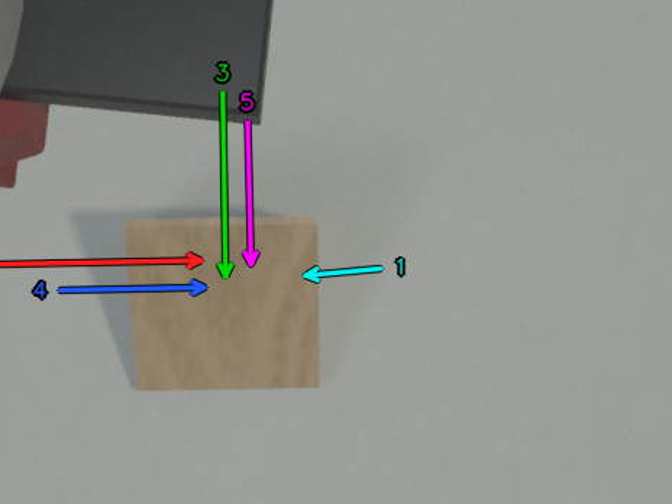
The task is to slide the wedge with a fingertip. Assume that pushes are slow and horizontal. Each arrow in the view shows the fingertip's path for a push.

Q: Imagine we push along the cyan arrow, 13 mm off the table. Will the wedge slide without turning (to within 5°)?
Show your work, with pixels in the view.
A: The push goes from [380, 268] to [305, 275].
In the view, it goes mostly left.
The center of mass is at [225, 285].
The push's line passes through the center of mass.
Pushing left, through the center of mass, slides it with almost no turn.
Answer: Yes
